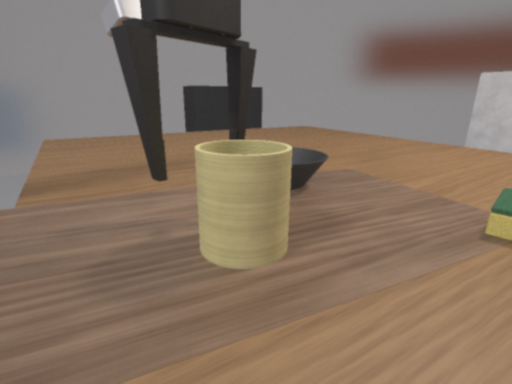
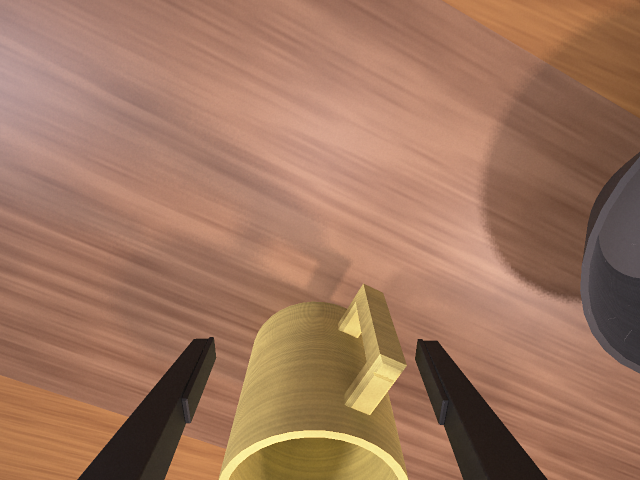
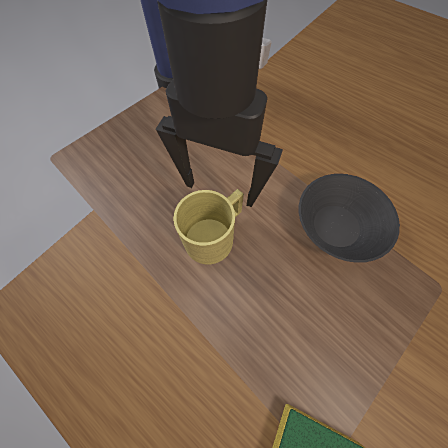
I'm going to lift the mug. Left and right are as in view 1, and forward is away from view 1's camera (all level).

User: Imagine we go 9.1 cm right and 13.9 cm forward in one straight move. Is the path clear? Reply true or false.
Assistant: false
